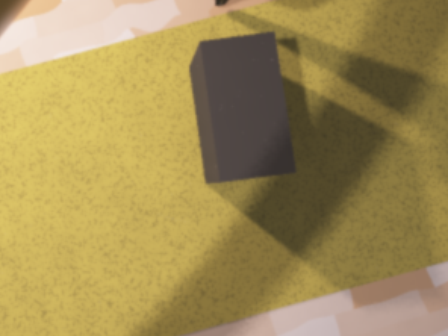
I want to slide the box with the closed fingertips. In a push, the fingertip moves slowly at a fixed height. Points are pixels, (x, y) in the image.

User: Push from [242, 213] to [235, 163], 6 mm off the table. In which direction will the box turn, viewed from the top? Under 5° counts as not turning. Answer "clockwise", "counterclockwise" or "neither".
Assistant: neither
